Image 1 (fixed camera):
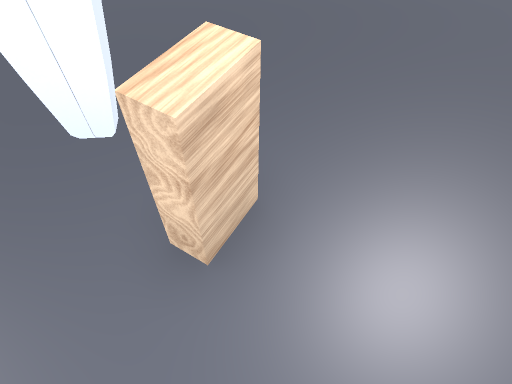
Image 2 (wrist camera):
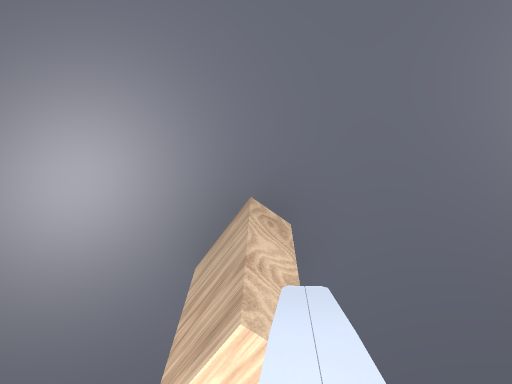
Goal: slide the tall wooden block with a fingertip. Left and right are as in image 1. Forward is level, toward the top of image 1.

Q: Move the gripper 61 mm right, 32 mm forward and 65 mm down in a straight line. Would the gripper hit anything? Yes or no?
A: No
